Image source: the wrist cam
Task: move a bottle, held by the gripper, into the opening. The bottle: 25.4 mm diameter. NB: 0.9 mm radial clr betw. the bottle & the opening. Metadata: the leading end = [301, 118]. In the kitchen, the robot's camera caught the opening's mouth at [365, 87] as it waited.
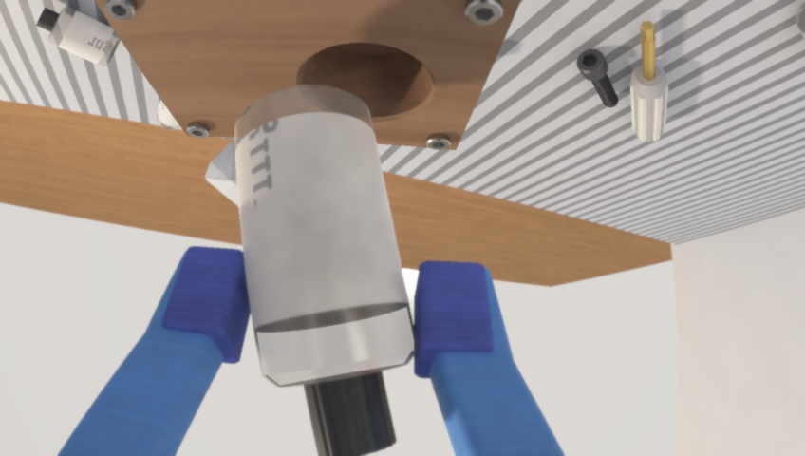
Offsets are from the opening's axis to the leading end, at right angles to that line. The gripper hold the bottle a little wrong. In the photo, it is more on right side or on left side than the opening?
Left side
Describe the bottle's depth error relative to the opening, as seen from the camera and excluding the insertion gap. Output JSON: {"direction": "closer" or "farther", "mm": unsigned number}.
{"direction": "closer", "mm": 4}
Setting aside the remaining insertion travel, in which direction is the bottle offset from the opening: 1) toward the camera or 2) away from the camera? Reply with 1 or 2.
1
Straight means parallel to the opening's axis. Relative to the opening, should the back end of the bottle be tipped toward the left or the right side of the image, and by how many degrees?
Toward the left side, 14 degrees
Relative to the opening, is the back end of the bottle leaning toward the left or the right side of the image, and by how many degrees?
Toward the right side, 14 degrees
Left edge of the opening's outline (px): [300, 79]
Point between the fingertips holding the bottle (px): [332, 275]
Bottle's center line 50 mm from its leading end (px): [346, 398]
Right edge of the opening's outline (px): [429, 96]
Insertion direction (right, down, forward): [0.04, -0.96, 0.28]
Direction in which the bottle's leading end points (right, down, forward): [-0.20, -0.94, 0.26]
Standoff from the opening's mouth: 11 mm
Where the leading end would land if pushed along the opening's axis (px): [310, 70]
